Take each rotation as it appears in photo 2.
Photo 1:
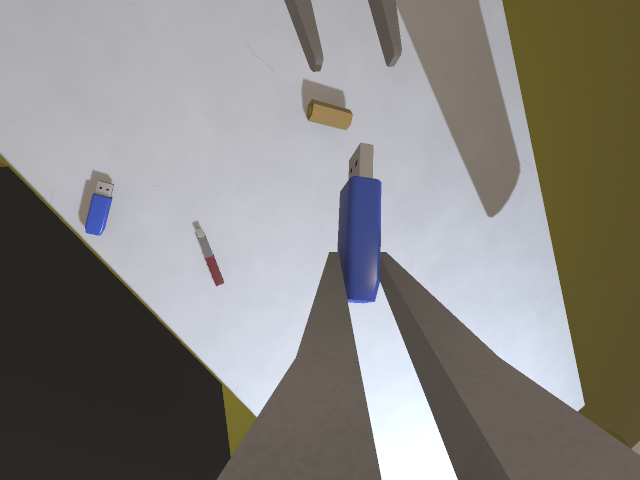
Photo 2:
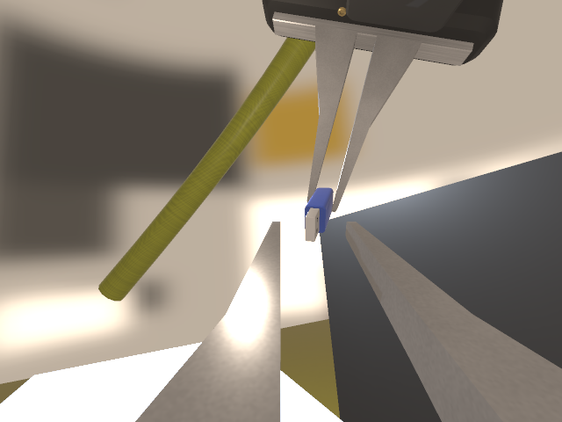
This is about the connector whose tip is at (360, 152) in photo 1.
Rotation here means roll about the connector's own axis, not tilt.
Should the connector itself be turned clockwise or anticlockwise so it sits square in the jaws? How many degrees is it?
clockwise, 12°
